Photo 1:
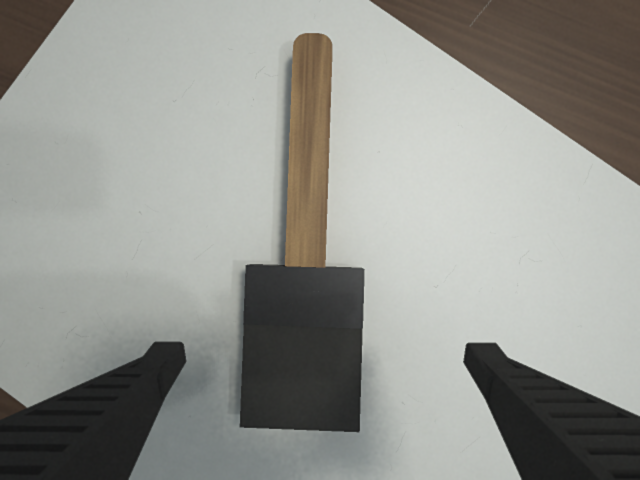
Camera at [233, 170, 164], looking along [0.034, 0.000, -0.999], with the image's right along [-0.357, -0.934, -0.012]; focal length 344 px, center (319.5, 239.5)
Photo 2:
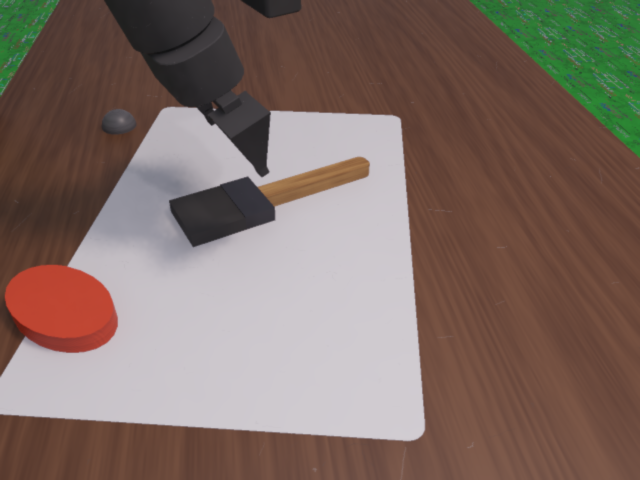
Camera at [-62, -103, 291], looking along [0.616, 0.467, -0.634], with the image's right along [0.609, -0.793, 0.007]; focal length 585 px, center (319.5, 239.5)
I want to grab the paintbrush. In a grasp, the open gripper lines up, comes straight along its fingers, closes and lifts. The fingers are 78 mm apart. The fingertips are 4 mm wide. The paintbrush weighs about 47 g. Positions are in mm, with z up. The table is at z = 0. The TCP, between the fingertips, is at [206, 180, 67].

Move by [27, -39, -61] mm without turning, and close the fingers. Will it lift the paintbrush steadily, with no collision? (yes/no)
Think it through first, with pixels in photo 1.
Open fingertips: [296, 227] and [466, 227]
Their height above the table: 6 mm
Way in: a finger hits the paintbrush at [293, 238].
Answer: no

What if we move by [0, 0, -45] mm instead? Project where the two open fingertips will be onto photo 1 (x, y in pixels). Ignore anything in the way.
[229, 319] and [419, 320]

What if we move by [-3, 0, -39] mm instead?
[228, 330] and [426, 331]

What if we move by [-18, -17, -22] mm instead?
[274, 364] and [502, 365]

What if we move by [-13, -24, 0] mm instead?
[283, 365] and [563, 366]
